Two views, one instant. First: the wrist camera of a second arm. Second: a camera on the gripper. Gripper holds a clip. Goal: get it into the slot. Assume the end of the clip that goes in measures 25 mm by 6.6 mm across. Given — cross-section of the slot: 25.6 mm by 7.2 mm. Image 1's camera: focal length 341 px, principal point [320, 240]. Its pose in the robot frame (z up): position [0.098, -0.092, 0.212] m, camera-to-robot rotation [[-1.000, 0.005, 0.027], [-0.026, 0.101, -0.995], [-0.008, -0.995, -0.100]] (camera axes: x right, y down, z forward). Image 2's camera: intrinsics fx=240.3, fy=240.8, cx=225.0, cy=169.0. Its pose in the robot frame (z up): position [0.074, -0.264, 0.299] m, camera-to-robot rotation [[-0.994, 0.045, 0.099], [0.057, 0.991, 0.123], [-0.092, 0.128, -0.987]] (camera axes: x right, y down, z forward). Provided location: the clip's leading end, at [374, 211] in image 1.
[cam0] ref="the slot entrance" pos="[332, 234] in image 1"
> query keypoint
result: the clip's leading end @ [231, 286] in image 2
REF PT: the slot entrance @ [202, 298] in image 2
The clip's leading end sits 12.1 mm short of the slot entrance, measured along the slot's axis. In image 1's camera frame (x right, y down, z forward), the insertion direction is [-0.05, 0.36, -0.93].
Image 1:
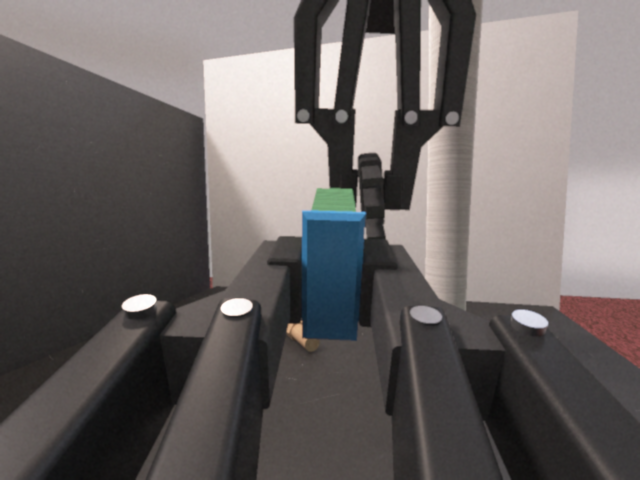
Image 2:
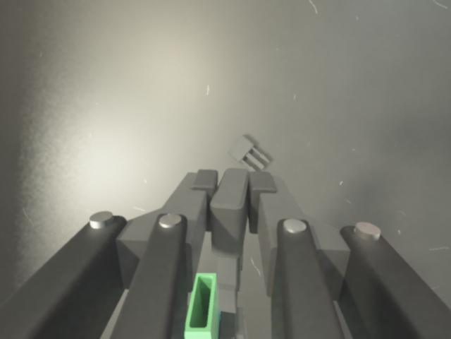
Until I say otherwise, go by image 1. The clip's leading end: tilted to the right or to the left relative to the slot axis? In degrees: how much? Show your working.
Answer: Leading end at [374, 211]
30 mm back along its center line: [371, 192]
If it were straight, that would be at [367, 191]
The difference has a component of 3.7 px to the right
At about 2.45 px/mm, that's 3.7 / 2.45 = 1.5 mm
Its tail end leans asin(1.5 / 30) = 3° that way, so its leading end points to the left
Answer: 3° left
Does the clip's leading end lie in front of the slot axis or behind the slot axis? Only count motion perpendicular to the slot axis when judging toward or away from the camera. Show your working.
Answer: Image 1: leading end at [374, 211], slot at [332, 234]
Image 2: leading end at [231, 286], slot at [202, 298]
Let g be the gap along the axis, d the offset away from image 1's camera, and s the offset to the right in image 1
s ≈ 14.2 mm
In image 1 it looks 8.1 mm out along the axis: 0.34 g - 0.92 d + 0.19 s = 8.1
In image 2 it looks 2.2 mm out along the axis: 0.64 g + 0.69 d - 0.33 s = 2.2
Solving: g = 12.2 mm, d = -1.4 mm
Answer: In front
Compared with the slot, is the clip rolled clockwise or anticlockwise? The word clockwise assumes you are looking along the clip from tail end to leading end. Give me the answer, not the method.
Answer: Clockwise
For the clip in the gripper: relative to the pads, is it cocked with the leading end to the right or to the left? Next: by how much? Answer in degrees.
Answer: 1° right
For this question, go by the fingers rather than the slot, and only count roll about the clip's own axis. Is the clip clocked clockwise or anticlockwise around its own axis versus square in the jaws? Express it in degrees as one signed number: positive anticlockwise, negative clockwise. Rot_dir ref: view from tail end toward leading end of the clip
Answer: -7
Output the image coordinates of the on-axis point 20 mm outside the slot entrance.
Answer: [333, 215]
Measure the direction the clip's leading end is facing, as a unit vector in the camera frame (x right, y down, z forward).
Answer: [-0.10, 0.35, -0.93]
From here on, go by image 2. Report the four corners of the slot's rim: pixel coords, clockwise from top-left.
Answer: [198, 275], [212, 275], [206, 328], [188, 327]
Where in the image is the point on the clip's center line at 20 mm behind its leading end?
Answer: [232, 245]
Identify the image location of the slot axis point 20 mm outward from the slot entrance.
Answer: [197, 263]
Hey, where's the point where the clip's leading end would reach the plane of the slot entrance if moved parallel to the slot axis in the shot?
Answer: [233, 307]
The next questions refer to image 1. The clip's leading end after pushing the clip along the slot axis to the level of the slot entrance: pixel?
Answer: [379, 223]
